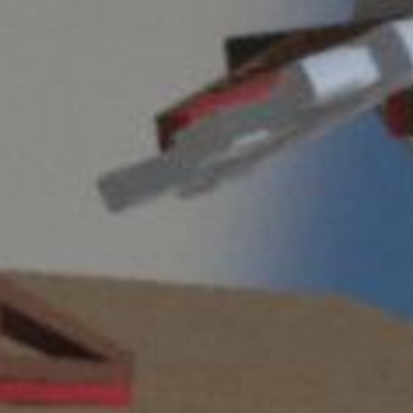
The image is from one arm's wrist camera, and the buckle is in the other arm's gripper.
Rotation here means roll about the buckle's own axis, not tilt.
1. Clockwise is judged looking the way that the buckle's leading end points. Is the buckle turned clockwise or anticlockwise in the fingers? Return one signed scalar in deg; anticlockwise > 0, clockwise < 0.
-23
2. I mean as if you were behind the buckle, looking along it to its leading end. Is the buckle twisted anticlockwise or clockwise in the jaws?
clockwise
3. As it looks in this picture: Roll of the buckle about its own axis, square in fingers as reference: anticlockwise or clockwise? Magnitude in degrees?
anticlockwise, 23 degrees
